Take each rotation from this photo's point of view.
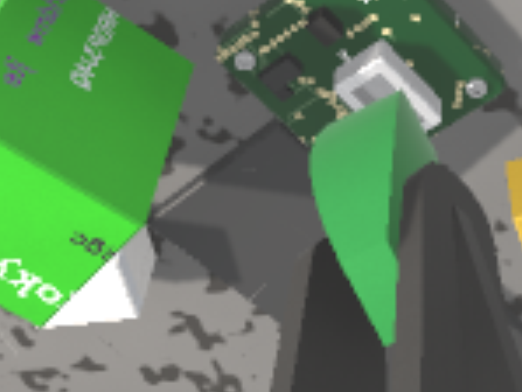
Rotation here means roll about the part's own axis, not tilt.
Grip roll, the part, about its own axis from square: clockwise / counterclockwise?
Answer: clockwise
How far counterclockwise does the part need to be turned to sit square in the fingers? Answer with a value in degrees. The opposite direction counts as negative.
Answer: 14
